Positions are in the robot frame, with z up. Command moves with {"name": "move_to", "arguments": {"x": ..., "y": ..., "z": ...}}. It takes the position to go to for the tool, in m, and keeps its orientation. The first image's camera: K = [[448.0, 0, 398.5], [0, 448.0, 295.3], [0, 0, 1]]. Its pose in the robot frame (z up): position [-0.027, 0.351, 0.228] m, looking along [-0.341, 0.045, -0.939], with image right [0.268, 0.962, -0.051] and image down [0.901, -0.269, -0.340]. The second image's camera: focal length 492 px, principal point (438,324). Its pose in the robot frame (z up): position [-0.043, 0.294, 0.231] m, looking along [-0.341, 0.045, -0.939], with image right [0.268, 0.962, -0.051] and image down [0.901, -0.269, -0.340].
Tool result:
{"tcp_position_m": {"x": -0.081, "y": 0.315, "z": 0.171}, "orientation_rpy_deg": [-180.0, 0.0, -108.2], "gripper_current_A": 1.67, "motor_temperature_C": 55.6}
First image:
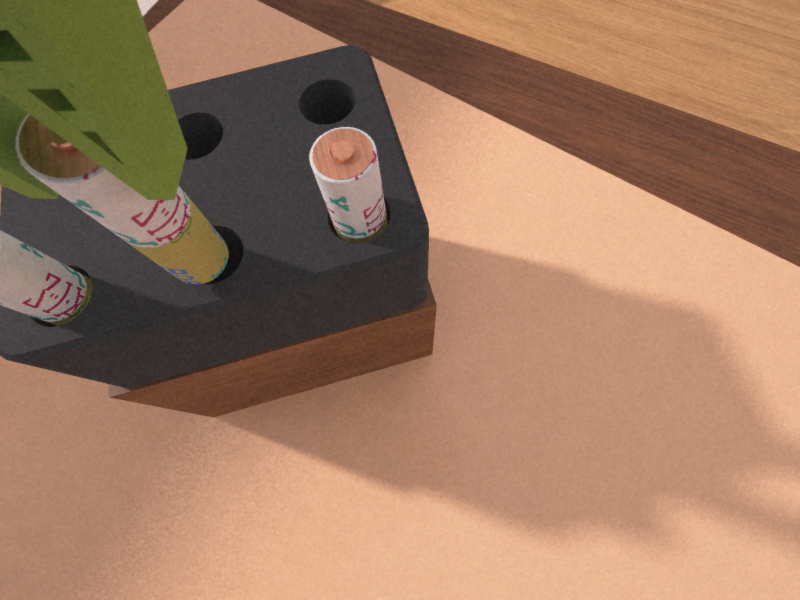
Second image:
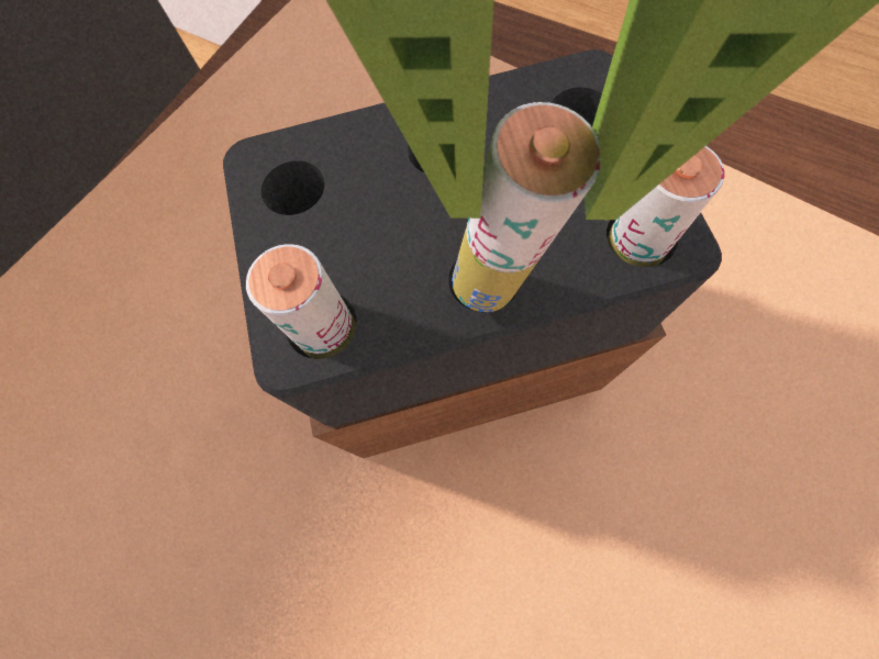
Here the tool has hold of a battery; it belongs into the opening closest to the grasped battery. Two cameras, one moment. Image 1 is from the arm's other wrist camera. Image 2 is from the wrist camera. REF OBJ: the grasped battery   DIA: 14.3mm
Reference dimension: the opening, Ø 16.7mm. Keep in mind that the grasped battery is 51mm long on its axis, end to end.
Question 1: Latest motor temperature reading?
55.6 C
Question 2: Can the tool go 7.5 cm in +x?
{"name": "move_to", "arguments": {"x": -0.006, "y": 0.315, "z": 0.171}}
